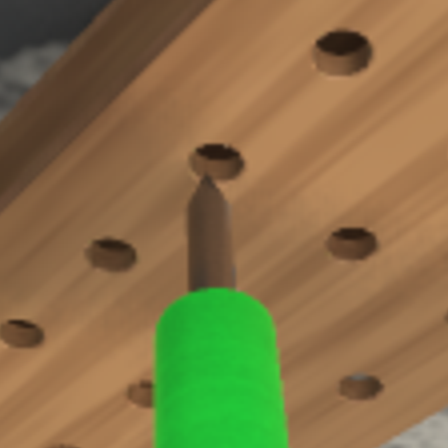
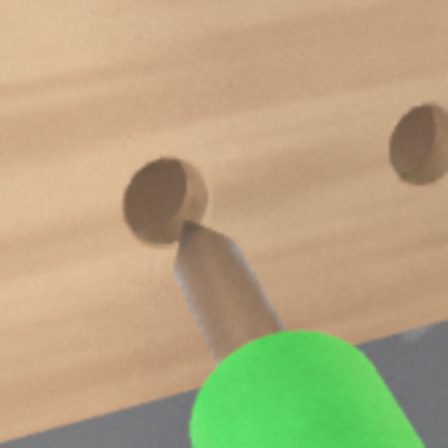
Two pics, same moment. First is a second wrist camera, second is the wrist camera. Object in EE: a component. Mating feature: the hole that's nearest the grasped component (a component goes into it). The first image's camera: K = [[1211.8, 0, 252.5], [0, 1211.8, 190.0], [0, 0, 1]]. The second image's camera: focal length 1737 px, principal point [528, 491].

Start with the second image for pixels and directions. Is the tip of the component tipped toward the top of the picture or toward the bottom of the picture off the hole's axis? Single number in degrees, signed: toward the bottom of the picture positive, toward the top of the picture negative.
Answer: -5
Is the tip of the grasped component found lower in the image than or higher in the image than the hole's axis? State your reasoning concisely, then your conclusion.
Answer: Tip at [187, 224], hole at [168, 202]
Gap along the axis ≈ 2.7 mm
Pushed straight in, it lands at [174, 215]
Its miss has a component of 13.9 px toward the bottom of the picture
Scale that way ≈ 11.49 px/mm
Offset = 13.9 / 11.49 = 1.2 mm
=> lower
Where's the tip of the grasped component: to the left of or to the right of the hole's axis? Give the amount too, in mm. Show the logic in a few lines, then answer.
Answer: Tip at [187, 224], hole at [168, 202]
Gap along the axis ≈ 2.7 mm
Pushed straight in, it lands at [174, 215]
Its miss has a component of 5.0 px to the right
Scale that way ≈ 11.35 px/mm
Offset = 5.0 / 11.35 = 0.4 mm
=> 0.4 mm right
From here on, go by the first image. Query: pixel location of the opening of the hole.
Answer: [216, 165]
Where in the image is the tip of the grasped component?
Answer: [206, 176]
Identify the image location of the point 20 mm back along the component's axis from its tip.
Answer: [211, 263]
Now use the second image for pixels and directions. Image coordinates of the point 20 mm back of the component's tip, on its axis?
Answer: [242, 329]
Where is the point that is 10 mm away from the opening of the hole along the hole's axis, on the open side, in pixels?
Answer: [219, 235]
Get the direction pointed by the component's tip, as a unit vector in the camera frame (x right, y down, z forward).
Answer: [-0.36, -0.51, 0.78]
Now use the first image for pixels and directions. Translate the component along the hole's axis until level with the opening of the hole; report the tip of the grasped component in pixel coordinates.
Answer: [207, 162]
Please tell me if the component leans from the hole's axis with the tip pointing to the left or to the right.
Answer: left
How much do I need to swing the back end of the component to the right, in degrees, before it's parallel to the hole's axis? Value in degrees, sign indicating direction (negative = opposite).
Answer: -4
